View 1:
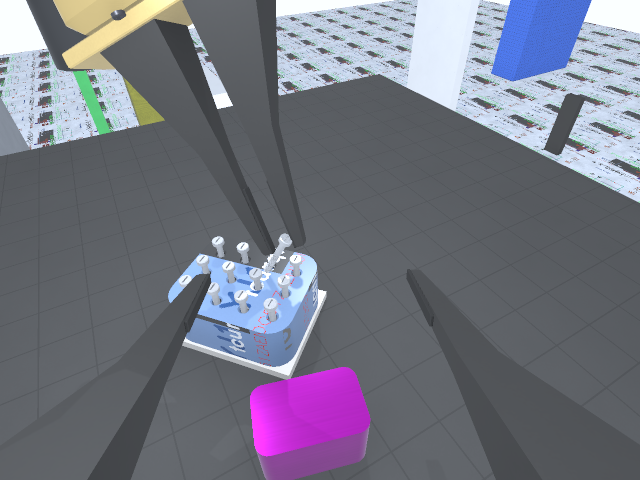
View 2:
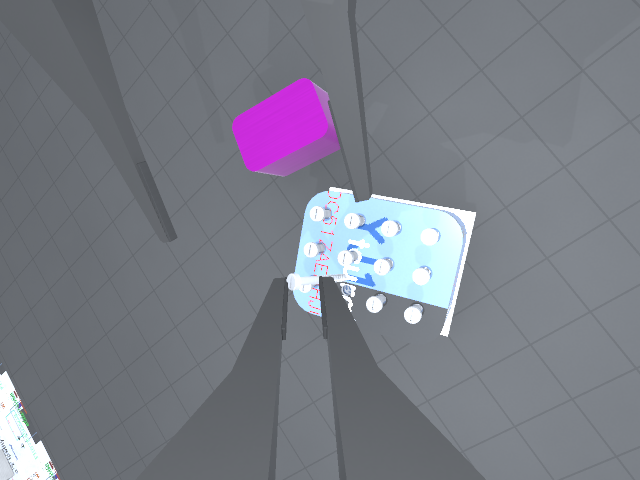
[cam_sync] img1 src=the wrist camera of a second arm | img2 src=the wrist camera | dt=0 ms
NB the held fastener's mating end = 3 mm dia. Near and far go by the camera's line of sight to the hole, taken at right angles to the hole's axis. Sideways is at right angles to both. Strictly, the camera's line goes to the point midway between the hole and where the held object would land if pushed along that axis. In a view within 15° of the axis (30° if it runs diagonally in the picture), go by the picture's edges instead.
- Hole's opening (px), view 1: (270, 265)
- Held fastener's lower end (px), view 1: (267, 270)
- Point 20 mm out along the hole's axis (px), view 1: (266, 234)
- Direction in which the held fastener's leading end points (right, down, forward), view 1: [-0.43, 0.60, 0.68]
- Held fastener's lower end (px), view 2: (344, 277)
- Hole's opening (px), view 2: (345, 290)
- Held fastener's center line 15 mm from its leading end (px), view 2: (313, 280)
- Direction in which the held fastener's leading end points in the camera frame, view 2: [0.76, -0.01, 0.64]
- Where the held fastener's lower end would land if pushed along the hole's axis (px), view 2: (346, 276)
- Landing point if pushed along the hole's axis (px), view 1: (267, 273)
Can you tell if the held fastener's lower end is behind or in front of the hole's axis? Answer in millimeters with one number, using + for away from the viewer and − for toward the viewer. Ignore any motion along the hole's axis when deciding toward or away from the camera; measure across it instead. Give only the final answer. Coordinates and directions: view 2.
-2.7
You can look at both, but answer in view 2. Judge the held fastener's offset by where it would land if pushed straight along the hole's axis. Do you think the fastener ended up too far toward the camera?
Yes
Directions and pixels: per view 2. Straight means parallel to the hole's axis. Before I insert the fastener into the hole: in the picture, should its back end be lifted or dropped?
Dropped
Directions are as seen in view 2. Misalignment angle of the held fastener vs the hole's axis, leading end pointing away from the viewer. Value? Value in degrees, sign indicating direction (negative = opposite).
-23.2
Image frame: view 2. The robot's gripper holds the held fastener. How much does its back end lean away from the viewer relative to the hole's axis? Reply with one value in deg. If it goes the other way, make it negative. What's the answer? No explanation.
23.2
